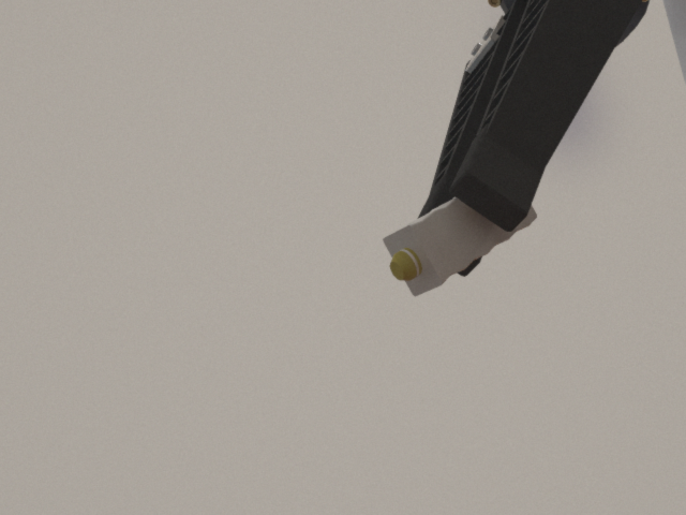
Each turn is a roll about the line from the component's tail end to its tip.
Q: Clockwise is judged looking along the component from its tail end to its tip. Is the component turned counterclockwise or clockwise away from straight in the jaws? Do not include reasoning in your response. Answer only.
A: Counterclockwise
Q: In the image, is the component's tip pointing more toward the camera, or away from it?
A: Toward
